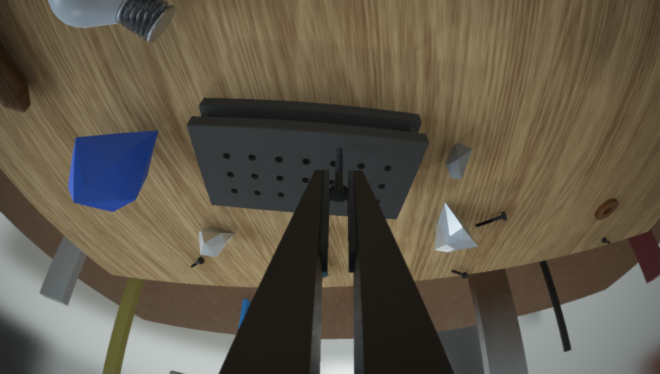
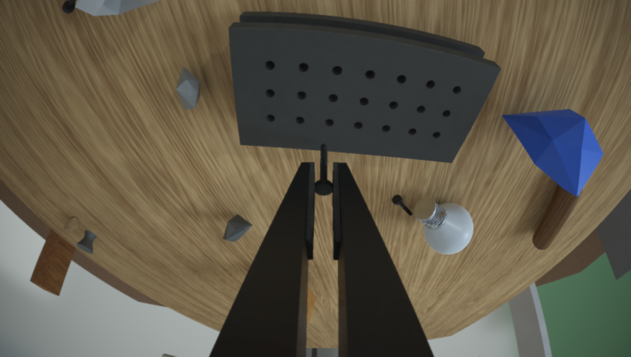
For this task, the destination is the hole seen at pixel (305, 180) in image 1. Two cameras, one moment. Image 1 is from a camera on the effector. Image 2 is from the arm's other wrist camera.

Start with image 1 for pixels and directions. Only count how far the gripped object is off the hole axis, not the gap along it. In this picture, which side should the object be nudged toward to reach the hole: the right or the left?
It should be nudged toward the left.

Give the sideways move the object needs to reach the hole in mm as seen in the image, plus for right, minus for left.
-13.8 mm

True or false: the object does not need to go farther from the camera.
False
